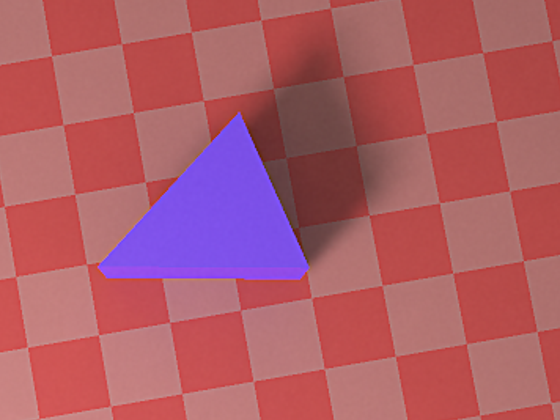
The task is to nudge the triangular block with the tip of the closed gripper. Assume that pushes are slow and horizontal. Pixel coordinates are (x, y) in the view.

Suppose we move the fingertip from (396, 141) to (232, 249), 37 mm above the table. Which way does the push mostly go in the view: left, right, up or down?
left

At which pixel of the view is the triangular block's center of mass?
(214, 223)

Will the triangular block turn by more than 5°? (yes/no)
yes
